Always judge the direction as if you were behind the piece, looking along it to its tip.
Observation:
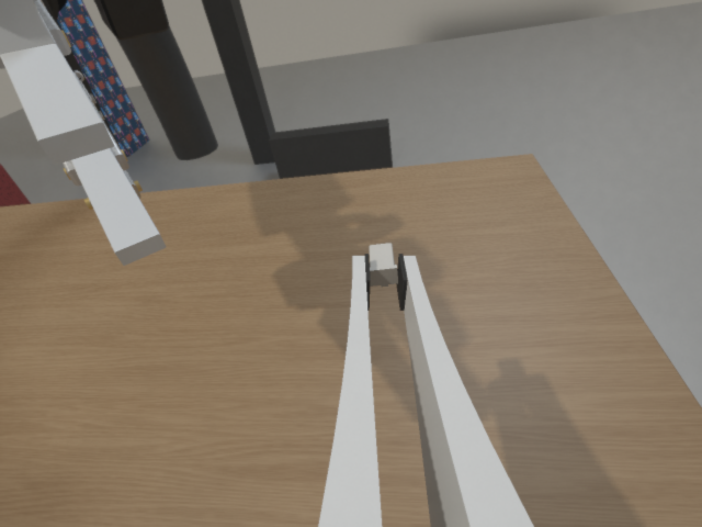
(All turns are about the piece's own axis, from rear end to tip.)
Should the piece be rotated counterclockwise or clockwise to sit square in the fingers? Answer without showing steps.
clockwise
